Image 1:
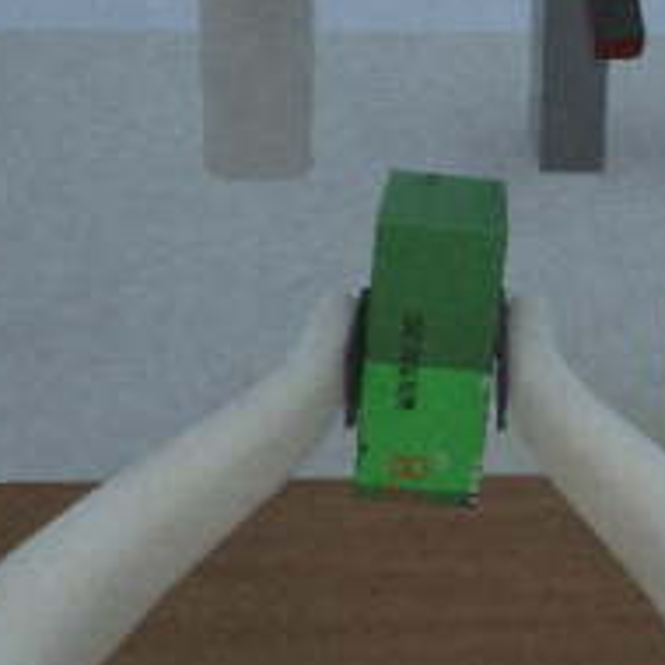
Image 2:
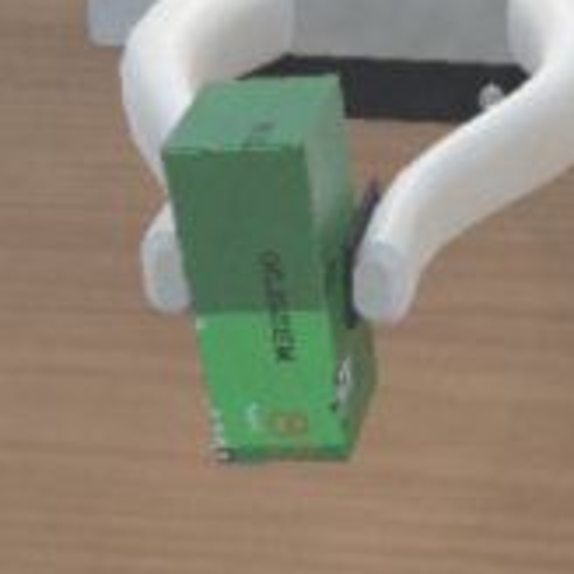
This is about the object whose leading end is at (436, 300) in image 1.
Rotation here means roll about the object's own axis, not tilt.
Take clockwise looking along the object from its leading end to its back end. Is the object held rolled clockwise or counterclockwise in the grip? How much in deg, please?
counterclockwise, 5.1 degrees

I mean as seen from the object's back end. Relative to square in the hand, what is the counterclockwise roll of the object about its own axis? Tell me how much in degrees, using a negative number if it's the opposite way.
-5.1
